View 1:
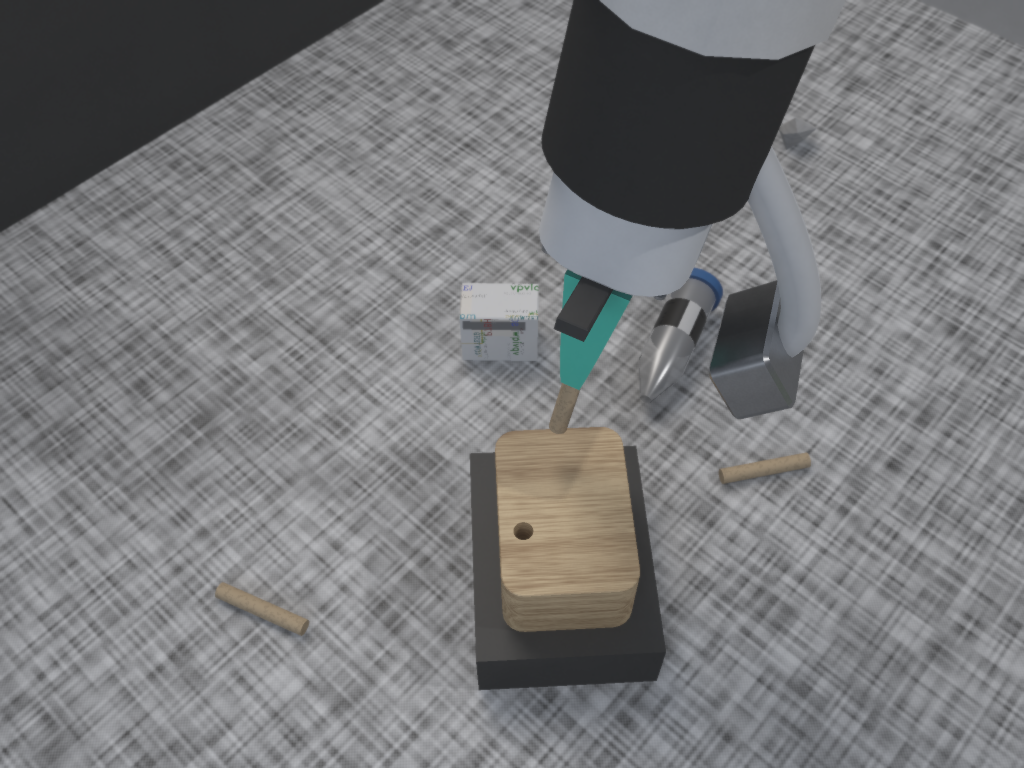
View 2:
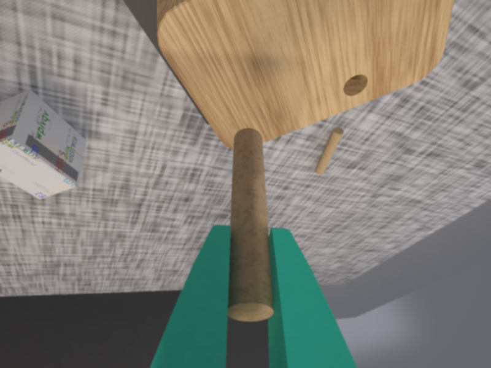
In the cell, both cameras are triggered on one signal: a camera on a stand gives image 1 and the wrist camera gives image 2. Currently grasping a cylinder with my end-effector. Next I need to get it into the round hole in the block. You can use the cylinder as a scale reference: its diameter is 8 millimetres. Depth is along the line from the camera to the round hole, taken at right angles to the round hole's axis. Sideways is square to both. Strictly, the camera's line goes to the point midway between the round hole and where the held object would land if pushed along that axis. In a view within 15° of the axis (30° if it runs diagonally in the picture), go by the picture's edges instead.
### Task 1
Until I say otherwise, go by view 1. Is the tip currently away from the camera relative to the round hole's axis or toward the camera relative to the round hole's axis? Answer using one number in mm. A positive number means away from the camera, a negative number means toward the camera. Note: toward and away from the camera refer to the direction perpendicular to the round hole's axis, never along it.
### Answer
39.4
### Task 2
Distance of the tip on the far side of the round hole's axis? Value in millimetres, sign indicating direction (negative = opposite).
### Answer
39.4
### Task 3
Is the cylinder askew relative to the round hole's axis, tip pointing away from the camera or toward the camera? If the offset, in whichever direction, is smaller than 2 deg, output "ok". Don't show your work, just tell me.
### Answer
Toward
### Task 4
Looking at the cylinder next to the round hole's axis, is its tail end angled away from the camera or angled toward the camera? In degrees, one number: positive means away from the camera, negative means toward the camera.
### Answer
8
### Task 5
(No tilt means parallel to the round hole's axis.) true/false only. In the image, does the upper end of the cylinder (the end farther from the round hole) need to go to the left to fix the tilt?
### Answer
true
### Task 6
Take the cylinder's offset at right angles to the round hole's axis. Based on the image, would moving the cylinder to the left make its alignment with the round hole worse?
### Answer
No
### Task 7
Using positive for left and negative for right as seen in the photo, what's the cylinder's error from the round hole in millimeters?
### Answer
-13.2 mm
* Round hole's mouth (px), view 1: [523, 531]
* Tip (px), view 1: [557, 427]
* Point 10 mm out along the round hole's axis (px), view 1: [523, 519]
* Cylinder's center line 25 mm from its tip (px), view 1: [570, 388]
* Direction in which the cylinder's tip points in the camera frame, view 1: [-0.18, 0.67, 0.72]
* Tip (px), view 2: [248, 139]
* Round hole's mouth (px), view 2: [355, 85]
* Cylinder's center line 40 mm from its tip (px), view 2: [249, 271]
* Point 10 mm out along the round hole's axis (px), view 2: [367, 104]
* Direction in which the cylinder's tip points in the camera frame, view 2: [0.00, -0.72, 0.70]
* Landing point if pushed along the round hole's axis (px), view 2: [236, 92]
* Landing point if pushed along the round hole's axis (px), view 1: [556, 453]
